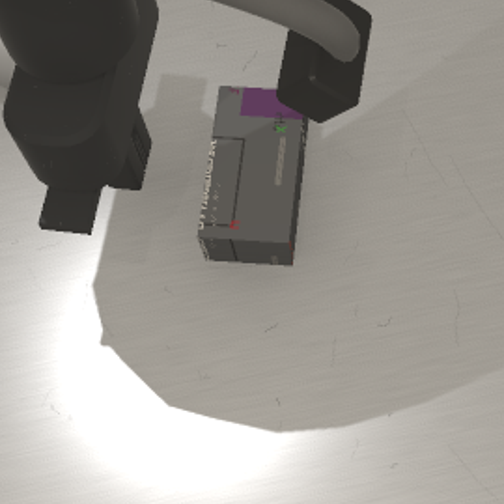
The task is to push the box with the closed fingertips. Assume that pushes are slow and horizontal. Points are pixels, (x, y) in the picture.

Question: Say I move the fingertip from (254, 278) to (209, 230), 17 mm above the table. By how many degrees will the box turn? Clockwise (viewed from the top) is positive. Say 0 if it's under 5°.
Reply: 23
